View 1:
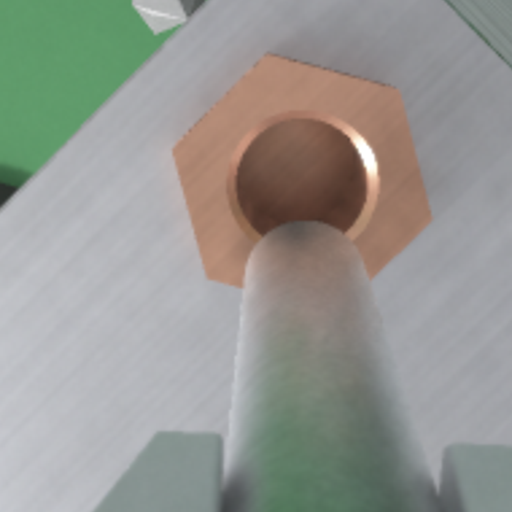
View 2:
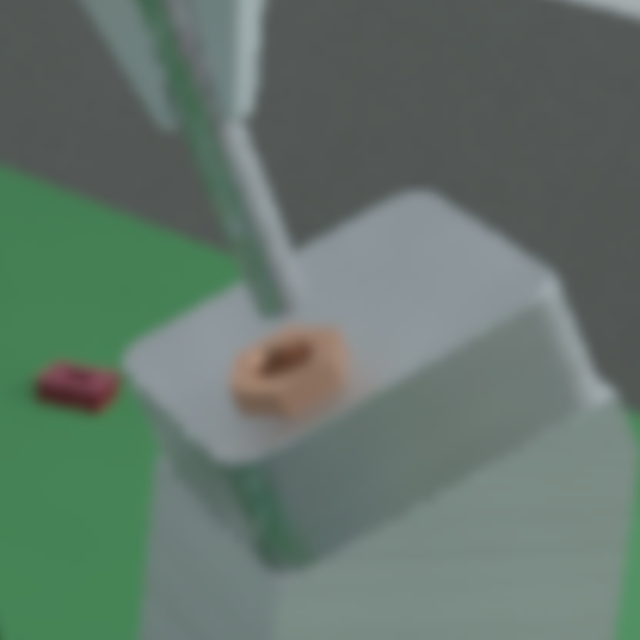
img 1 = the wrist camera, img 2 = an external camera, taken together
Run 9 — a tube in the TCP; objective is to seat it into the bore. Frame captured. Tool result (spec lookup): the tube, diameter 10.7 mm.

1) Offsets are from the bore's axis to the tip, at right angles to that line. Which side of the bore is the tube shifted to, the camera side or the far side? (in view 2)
The far side, 6.1 mm.
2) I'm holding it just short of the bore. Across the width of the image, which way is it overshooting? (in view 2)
To the right.
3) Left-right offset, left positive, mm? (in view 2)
-4.0 mm
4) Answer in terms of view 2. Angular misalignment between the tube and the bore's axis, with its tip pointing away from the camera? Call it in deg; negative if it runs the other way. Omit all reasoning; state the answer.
-1.1
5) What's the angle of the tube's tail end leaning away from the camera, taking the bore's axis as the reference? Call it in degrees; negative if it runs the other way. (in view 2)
1.1
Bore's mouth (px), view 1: [302, 185]
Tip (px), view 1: [305, 279]
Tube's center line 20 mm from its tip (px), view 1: [313, 357]
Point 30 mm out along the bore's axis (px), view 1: [325, 251]
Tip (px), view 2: [282, 305]
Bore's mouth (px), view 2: [283, 357]
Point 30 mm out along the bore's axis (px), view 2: [226, 229]
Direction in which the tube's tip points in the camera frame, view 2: [0.37, 0.86, 0.35]
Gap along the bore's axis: 7.5 mm
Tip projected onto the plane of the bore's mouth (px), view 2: [295, 336]
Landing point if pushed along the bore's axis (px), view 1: [301, 261]
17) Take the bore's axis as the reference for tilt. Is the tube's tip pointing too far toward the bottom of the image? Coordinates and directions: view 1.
No
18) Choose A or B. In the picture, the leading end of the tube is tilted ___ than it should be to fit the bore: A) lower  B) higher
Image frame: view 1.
B
